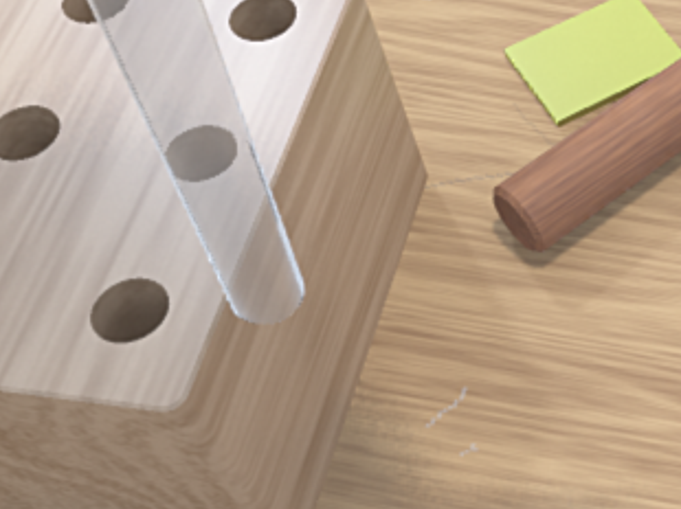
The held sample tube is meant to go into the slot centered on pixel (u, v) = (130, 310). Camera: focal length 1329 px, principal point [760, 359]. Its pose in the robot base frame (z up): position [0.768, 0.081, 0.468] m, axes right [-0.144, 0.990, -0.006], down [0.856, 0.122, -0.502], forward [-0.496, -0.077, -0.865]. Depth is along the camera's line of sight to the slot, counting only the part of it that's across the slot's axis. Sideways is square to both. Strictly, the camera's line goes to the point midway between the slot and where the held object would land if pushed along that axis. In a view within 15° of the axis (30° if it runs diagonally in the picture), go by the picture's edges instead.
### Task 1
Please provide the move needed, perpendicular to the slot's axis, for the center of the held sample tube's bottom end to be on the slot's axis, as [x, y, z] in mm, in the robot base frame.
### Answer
[2.2, -21.7, 0.0]
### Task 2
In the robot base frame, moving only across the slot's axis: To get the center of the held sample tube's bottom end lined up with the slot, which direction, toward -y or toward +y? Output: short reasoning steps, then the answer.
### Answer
Move to the right ≈ -16.5 mm, along [-0.73, 0.69, 0.00]
Move further from the camera ≈ 14.3 mm, along [-0.69, -0.73, 0.00]
y: -16.5 × 0.69 + 14.3 × -0.73 = -21.8 mm
Final answer: -y
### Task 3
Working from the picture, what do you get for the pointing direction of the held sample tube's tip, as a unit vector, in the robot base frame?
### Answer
[-0.03, -0.13, -0.99]
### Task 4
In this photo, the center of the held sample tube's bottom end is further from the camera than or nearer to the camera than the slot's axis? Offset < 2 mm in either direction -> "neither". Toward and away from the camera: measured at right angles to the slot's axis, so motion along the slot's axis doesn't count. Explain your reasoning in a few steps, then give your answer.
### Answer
Tip at [267, 295], slot at [130, 310]
Gap along the axis ≈ 5.3 mm
Pushed straight in, it lands at [279, 315]
Its miss has a component of 79.8 px nearer to the camera
Scale that way ≈ 5.57 px/mm
Offset = 79.8 / 5.57 = 14.3 mm
Final answer: Nearer
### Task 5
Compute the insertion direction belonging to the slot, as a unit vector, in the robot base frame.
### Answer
[0.00, 0.00, -1.00]
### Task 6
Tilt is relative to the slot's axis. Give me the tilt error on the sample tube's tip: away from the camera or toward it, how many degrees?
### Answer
Away from the camera, 7°
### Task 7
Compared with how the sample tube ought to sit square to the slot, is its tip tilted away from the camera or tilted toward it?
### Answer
Away from the camera
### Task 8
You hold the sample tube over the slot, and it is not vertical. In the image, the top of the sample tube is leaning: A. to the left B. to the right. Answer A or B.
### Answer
B
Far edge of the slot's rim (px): [113, 284]
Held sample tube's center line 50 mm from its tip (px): [172, 63]
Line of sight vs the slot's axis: 40°
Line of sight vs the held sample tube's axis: 32°
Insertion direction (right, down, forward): [0.01, 0.50, 0.86]
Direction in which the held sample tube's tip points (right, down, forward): [-0.12, 0.46, 0.88]
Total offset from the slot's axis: 21.9 mm
